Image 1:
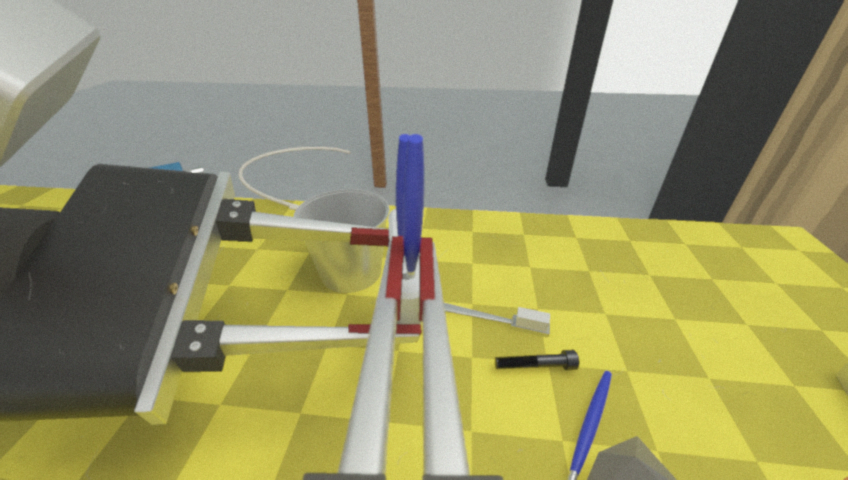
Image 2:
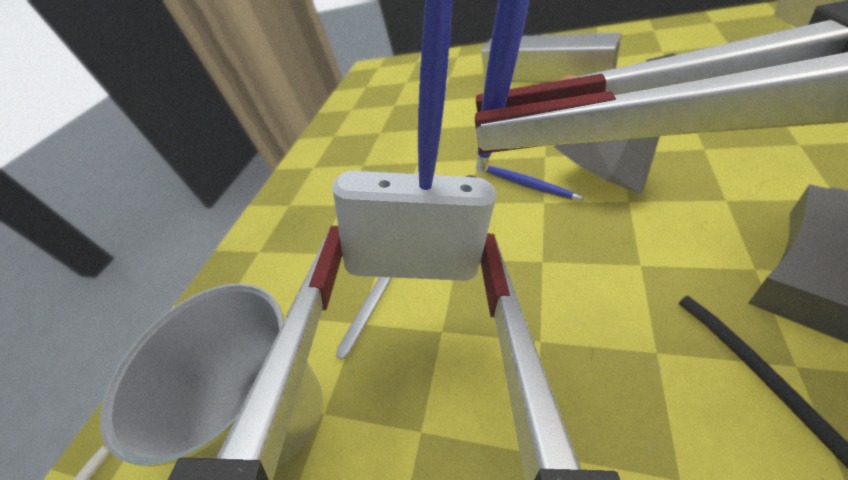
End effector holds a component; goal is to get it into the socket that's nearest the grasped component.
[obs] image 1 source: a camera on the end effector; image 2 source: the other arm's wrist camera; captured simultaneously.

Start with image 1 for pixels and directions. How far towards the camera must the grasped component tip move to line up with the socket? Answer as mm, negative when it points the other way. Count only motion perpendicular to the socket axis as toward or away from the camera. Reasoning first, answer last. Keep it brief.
Image 1: tip at (411, 275), socket at (406, 276)
Image 2: tip at (481, 168), socket at (466, 188)
Let g be the gap along the axis, d the offset away from image 1's camera, and s the offset to the right in image 1
s ≈ 2.2 mm
In image 1 it looks 0.5 mm out along the axis: 0.55 g + 0.84 d - 0.01 s = 0.5
In image 2 it looks 7.3 mm out along the axis: 0.8 g - 0.04 d + 0.6 s = 7.3
Solving: g = 7.3 mm, d = -4.1 mm
Answer: -4.1
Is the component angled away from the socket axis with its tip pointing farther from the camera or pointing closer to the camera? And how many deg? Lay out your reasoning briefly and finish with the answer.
Tip at (411, 275)
50 mm back along its center line: (413, 195)
If it were straight, that would be at (413, 196)
The difference has a component of 0.5 px farther from the camera
At about 2.04 px/mm, that's 0.5 / 2.04 = 0.2 mm
Its rear end leans asin(0.2 / 50) = 0° that way
Answer: 0 deg
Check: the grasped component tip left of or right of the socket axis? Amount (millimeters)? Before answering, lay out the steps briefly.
Tip at (411, 275), socket at (406, 276)
Gap along the axis ≈ 7.3 mm
Pushed straight in, it lands at (410, 284)
Its miss has a component of 4.7 px right
Scale that way ≈ 2.13 px/mm
Offset = 4.7 / 2.13 = 2.2 mm
Answer: Right, 2.2 mm
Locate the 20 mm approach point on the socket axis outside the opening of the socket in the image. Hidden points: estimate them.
(406, 251)
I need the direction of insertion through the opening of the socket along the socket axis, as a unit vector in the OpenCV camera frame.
[-0.05, 0.62, 0.78]
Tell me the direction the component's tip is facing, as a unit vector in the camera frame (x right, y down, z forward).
[-0.05, 0.63, 0.78]
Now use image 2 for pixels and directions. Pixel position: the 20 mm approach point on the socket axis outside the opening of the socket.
(474, 137)
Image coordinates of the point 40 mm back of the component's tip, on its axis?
(505, 41)
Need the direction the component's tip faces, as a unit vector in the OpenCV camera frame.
[-0.05, 0.70, 0.72]
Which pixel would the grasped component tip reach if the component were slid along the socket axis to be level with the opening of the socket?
(478, 185)
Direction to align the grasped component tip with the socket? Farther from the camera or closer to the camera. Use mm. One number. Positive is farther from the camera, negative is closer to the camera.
-2.6
